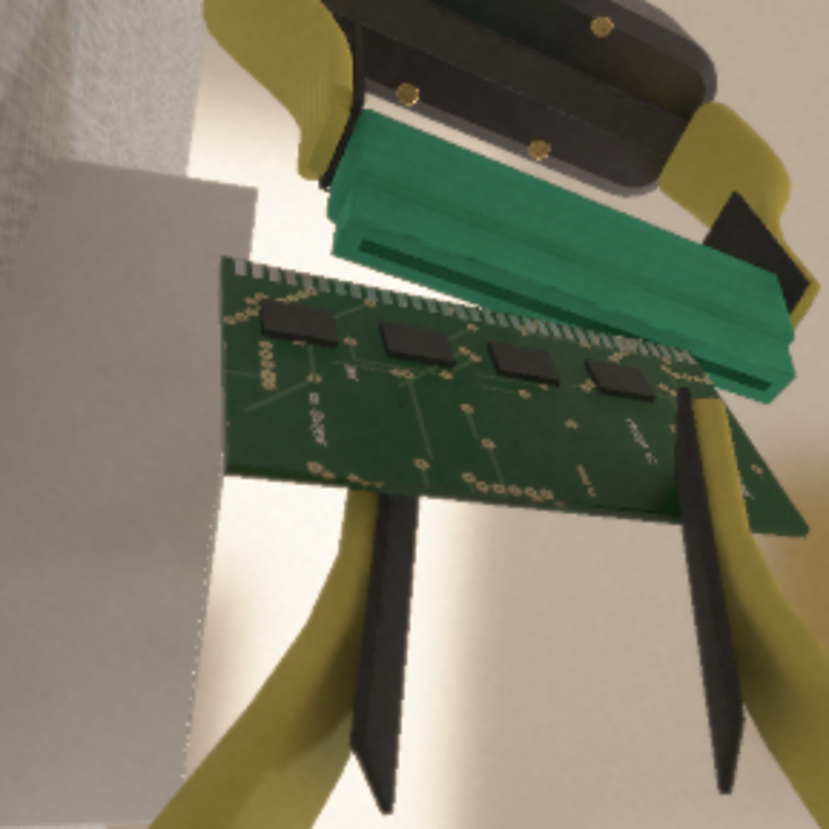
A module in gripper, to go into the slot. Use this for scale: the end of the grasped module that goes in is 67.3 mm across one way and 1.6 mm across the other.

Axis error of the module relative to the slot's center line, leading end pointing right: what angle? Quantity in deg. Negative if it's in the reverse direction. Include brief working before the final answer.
Leading end at (479, 312)
30 mm back along its center line: (538, 456)
If it were straight, that would be at (479, 498)
The difference has a component of 61.6 px right
At about 8.93 px/mm, that's 61.6 / 8.93 = 6.9 mm
Its tail end leans asin(6.9 / 30) = 13° that way, so its leading end points left
=> -13

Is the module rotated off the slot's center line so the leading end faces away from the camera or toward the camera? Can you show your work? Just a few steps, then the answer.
If it were straight, the module would be seen about 45° from end-on
It's seen about 35° from end-on
Its tail end leans 45 - 35 = 10° toward the camera, so its leading end points away from the camera
=> away

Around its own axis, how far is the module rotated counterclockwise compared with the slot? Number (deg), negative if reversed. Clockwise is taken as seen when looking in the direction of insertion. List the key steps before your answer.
Across its leading end, its midline runs from (231, 262) to (680, 352)
Matched to the slot, that would run from (236, 247) to (673, 364)
So it's rolled about 4° counterclockwise
=> 4

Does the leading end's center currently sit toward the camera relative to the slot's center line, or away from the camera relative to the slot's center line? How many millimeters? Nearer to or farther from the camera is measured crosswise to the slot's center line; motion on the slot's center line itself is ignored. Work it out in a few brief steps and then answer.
Leading end at (479, 312), slot at (583, 322)
Gap along the axis ≈ 5.6 mm
Pushed straight in, it lands at (480, 283)
Its miss has a component of 44.0 px toward the camera
Scale that way ≈ 5.03 px/mm
Offset = 44.0 / 5.03 = 8.7 mm
=> 8.7 mm toward

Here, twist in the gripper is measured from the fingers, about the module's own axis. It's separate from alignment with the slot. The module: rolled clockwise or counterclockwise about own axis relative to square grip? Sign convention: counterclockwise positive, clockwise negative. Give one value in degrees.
-26
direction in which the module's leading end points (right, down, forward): [-0.30, -0.54, 0.79]
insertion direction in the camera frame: [-0.07, -0.71, 0.70]
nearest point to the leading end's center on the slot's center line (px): (586, 351)
